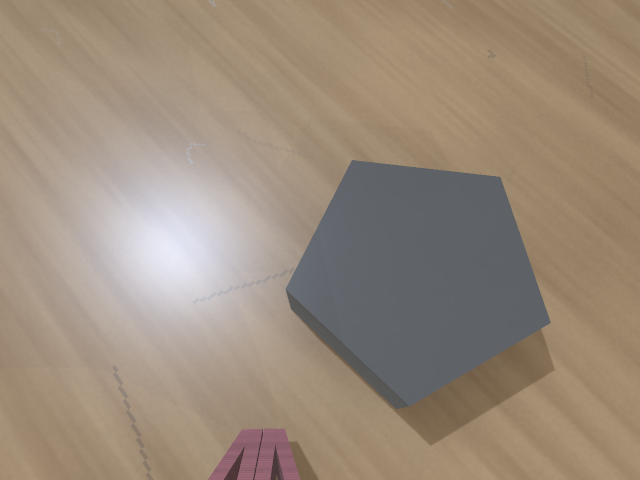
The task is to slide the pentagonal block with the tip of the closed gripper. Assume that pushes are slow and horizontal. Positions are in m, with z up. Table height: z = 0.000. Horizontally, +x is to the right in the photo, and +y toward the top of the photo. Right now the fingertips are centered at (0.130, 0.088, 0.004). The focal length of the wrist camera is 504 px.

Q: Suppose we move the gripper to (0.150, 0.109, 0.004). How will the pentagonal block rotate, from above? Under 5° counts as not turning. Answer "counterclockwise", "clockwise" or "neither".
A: neither
